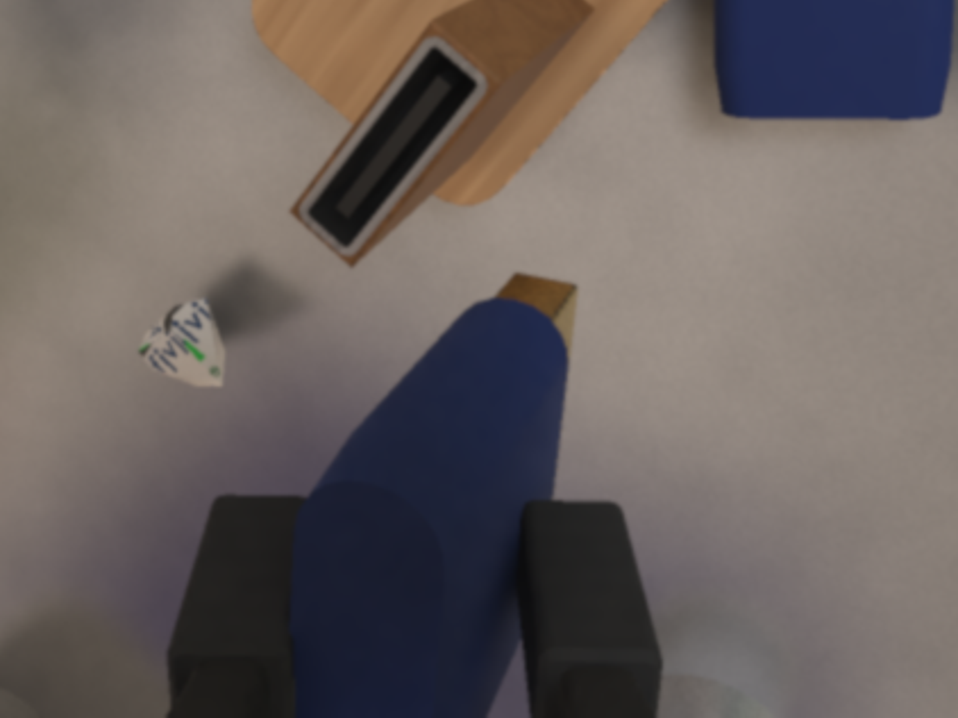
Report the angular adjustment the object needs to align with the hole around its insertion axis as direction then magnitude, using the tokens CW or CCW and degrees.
CW 34
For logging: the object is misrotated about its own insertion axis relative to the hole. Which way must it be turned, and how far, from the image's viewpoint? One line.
clockwise 34 degrees
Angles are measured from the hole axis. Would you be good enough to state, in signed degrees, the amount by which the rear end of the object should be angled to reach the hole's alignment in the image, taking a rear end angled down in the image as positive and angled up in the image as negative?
+4°
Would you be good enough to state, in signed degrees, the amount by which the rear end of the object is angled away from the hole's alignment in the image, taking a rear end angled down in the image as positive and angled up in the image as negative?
-4°
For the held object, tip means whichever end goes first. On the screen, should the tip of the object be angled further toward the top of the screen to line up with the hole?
Yes
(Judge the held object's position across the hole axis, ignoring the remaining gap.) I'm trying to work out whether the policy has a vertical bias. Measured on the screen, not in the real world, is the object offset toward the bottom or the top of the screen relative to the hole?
Bottom
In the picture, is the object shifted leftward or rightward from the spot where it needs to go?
It's shifted rightward.
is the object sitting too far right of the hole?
yes
